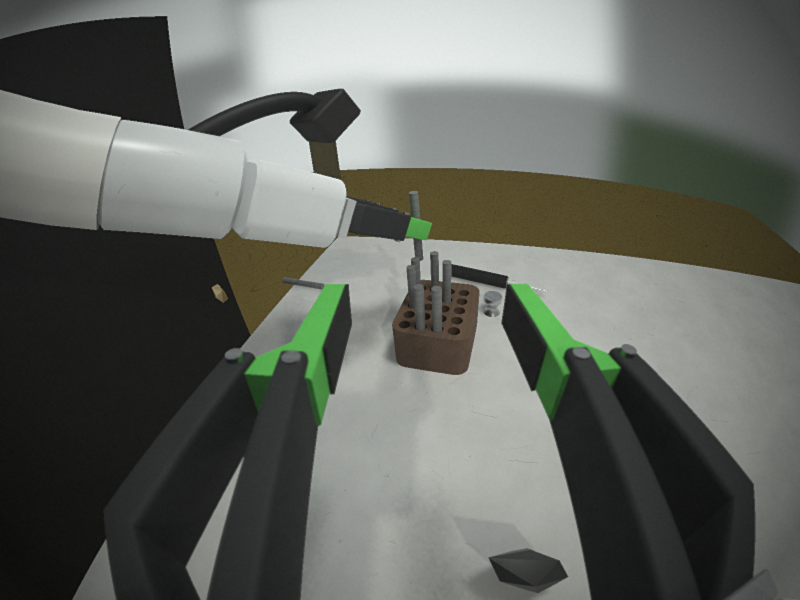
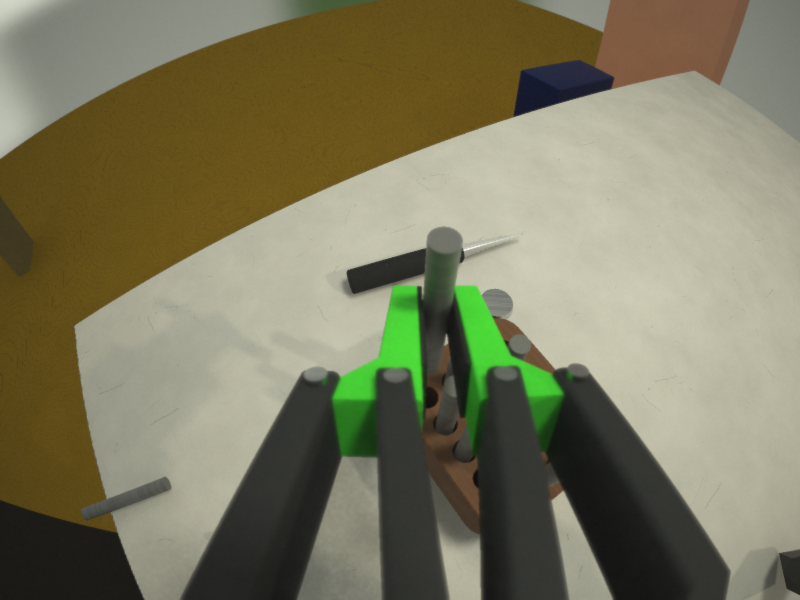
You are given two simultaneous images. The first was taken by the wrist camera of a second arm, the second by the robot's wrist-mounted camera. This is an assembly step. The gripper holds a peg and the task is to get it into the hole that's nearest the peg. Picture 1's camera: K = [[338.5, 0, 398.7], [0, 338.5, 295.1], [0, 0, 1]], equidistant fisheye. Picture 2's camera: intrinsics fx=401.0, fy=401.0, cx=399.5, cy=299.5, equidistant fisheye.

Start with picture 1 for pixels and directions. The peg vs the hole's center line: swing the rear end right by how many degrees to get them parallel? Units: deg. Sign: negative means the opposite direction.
+2
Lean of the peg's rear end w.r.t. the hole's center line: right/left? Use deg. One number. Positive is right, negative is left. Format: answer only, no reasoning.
-2
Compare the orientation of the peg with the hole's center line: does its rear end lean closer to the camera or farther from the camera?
closer
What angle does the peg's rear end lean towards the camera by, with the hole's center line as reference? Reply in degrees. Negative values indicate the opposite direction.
+2
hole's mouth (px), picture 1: (421, 288)
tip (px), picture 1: (419, 259)
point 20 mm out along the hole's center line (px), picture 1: (420, 271)
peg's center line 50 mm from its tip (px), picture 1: (415, 210)
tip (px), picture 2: (429, 364)
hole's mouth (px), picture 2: (426, 397)
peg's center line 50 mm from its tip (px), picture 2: (439, 283)
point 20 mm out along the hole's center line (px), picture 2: (428, 378)
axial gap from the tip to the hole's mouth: 33 mm
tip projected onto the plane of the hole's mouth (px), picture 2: (425, 397)
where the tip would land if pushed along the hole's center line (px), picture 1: (420, 288)
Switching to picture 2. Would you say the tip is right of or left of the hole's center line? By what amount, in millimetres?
0 mm
